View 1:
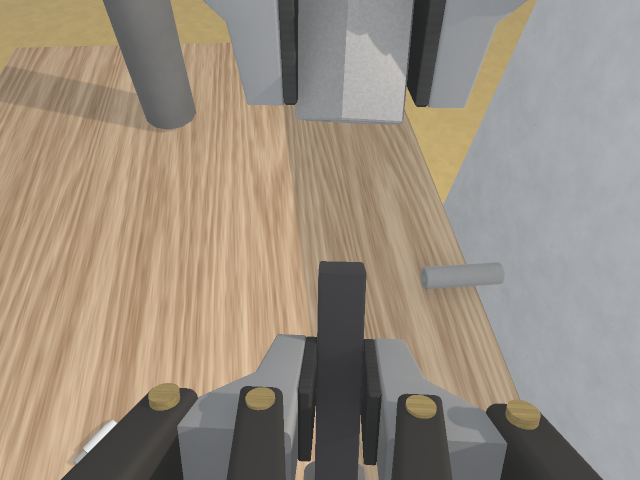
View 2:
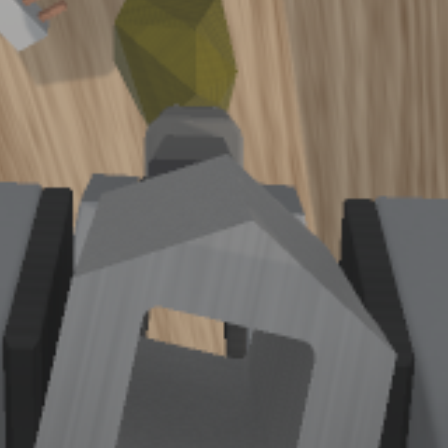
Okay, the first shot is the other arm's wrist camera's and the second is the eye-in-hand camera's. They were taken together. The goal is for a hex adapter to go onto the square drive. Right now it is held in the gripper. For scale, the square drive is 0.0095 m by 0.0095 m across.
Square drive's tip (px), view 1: (341, 267)
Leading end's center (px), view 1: (351, 121)
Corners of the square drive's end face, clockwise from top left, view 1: (319, 261), (363, 262), (366, 274), (318, 272)
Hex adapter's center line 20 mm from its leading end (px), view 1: (358, 1)
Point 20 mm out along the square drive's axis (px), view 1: (344, 169)
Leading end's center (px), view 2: (199, 285)
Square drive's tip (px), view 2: (191, 205)
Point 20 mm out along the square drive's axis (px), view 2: (190, 230)
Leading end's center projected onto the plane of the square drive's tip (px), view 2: (198, 236)
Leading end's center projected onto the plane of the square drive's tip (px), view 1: (346, 271)

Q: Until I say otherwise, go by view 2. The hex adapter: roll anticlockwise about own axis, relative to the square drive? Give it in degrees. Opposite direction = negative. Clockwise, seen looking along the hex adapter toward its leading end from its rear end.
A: -10.8

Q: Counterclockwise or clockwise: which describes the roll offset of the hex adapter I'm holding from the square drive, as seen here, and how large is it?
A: Clockwise, 10.8°.

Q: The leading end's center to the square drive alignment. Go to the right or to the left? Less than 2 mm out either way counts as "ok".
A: ok

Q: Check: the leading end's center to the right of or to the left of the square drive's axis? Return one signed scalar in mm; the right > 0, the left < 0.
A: 0.8

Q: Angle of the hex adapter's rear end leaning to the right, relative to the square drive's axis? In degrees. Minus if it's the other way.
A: 1.4

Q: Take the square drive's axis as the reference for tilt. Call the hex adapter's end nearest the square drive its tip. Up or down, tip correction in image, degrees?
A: Down 3.8°

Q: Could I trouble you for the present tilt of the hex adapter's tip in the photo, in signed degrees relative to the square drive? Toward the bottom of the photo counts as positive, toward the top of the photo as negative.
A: -3.8°

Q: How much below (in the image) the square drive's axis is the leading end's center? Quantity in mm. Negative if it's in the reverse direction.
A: 3.1

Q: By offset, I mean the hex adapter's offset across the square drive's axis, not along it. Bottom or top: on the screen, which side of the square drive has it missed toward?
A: bottom

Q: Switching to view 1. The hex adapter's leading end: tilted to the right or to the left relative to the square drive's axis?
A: Left

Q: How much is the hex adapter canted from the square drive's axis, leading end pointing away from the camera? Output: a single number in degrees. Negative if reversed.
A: 3.7

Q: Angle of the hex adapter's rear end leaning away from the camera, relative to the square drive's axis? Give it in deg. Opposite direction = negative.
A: -3.7
